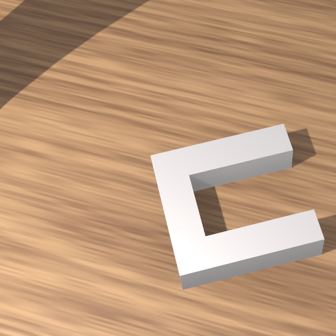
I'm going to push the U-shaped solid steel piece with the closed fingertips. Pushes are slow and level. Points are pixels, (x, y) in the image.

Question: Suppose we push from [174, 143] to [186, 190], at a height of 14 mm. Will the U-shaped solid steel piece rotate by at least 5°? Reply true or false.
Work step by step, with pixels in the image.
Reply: In the image, it goes mostly down.
The center of mass is at [224, 206].
The push's line passes left of the center of mass.
Pushing down, left of the center of mass, turns it counterclockwise.
Answer: true
